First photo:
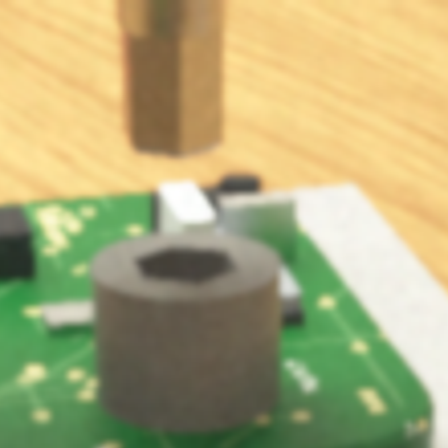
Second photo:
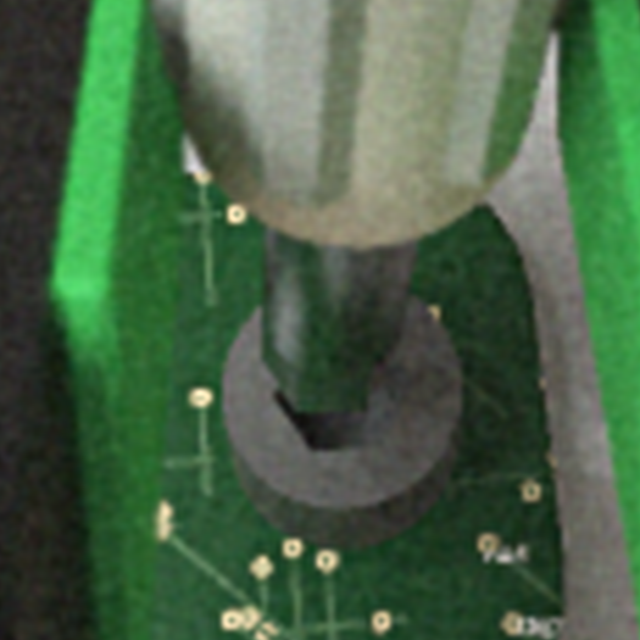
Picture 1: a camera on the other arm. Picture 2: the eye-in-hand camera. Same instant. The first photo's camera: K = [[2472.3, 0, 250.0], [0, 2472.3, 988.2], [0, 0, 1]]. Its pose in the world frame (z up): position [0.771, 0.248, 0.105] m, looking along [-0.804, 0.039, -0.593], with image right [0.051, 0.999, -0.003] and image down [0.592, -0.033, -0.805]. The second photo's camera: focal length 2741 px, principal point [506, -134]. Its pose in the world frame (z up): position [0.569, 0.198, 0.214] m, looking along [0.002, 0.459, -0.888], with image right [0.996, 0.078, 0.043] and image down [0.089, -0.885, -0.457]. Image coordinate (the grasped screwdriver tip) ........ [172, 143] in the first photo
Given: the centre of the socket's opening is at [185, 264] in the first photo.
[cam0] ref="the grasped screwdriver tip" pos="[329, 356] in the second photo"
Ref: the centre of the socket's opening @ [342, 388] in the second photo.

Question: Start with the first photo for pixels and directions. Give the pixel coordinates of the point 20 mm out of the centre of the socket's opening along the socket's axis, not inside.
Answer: [181, 25]

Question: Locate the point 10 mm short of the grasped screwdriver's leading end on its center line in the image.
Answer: [171, 21]

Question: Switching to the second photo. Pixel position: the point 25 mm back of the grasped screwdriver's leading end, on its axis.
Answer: [341, 224]

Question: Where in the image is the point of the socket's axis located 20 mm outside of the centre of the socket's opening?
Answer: [339, 296]

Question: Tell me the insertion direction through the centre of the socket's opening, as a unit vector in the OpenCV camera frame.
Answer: [-0.04, 0.46, 0.89]

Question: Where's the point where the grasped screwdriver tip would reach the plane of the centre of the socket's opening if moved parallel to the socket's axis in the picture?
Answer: [331, 400]

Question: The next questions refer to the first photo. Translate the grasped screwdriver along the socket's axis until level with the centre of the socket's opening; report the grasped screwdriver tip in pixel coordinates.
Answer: [175, 261]

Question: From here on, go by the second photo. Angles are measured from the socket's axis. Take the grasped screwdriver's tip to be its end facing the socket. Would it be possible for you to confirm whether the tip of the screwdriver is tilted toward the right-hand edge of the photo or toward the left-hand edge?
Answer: It is tilted toward the left-hand edge.

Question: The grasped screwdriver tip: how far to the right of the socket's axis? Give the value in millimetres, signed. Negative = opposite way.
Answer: -0.8

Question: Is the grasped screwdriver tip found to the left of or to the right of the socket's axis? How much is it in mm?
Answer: 0.8 mm left

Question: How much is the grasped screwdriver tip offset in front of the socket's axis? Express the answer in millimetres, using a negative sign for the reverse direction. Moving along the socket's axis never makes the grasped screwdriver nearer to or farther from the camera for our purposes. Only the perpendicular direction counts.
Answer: 0.8

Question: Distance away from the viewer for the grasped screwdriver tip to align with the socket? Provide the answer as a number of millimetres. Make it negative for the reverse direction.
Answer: 0.8

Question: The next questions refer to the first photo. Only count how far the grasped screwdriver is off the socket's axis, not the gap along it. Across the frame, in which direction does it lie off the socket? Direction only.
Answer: left
